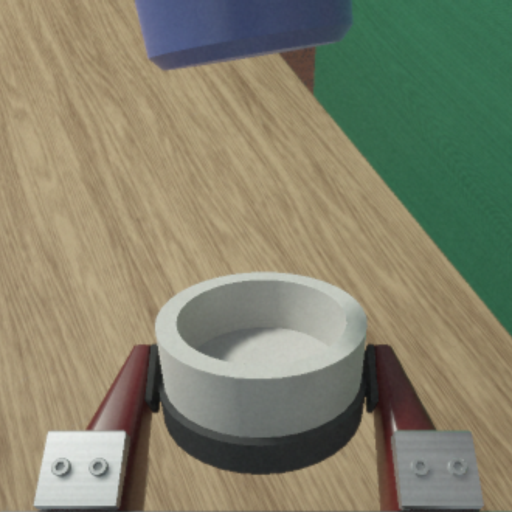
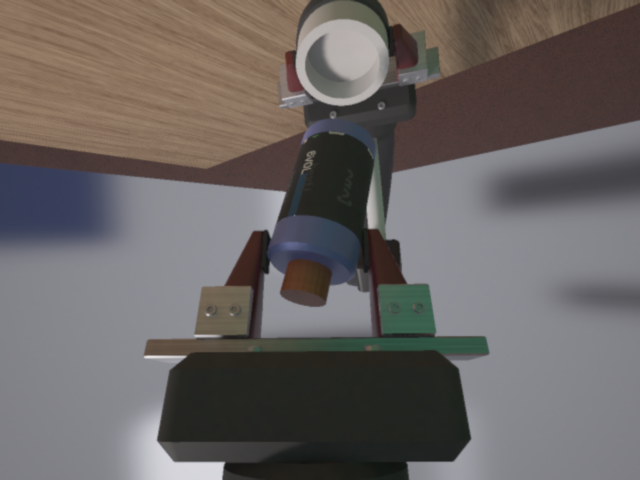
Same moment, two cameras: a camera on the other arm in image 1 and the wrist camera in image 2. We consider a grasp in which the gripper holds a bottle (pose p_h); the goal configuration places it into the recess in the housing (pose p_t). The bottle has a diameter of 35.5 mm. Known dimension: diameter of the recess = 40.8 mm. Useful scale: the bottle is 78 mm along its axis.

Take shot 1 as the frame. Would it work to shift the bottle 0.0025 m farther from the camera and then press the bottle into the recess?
No. Tilt the bottle's rear end 7.9° right and 4.6° closer to the camera, pivoting on its leading end. Then make that move, and guide it straight in.
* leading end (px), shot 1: [251, 56]
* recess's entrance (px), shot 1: [261, 316]
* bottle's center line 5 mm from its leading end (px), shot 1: [247, 21]
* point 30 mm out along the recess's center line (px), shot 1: [258, 189]
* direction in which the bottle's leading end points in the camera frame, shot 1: [0.14, 0.84, 0.52]
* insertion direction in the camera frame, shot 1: [0.00, 0.81, 0.58]
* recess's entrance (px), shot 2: [341, 67]
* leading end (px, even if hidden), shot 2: [339, 145]
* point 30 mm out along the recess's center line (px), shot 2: [340, 106]
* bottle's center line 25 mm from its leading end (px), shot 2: [329, 186]
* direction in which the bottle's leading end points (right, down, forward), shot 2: [0.20, -0.86, 0.47]
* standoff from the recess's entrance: 0.0536 m
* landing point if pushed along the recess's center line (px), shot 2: [341, 72]
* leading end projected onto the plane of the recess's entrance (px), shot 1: [259, 321]

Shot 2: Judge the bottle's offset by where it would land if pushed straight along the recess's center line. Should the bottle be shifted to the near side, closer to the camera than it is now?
Yes

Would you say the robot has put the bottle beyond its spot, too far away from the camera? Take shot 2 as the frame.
Yes
